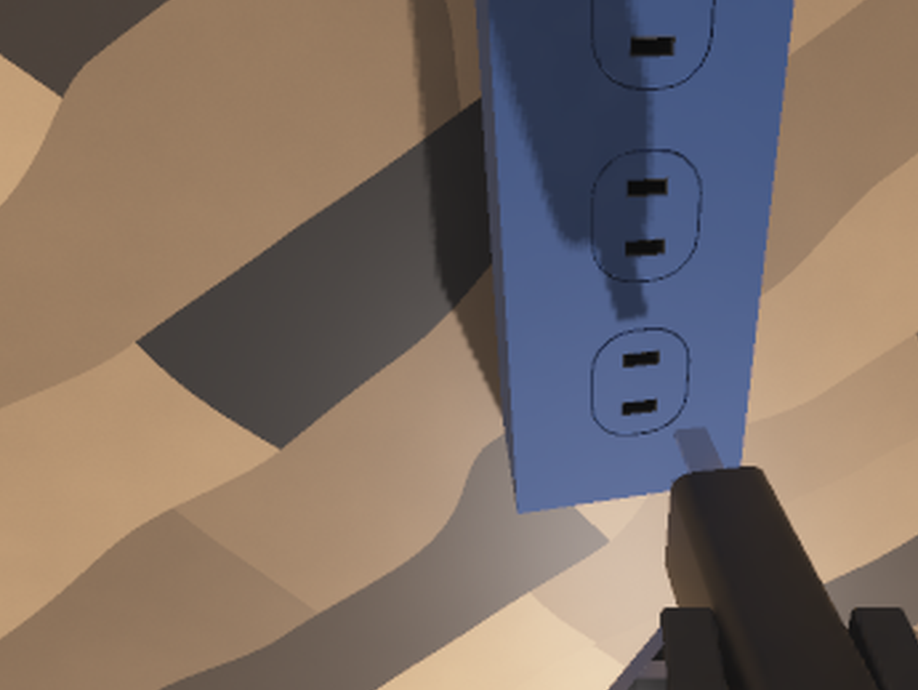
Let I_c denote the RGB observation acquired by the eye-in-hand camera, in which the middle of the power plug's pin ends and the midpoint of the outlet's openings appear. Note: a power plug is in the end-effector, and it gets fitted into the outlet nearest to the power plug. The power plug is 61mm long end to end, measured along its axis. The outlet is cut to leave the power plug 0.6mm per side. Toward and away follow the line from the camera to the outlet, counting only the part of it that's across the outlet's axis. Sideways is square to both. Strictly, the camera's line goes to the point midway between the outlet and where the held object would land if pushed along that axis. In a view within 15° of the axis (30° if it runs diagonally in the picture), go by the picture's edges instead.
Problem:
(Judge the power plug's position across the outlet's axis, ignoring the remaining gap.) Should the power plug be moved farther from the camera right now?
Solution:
No
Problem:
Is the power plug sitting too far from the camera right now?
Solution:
Yes
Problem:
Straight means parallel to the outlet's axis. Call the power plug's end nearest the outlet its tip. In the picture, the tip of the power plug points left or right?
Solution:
right
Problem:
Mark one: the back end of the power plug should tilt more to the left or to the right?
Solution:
right
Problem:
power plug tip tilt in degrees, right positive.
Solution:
3.5
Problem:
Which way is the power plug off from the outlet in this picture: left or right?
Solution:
right
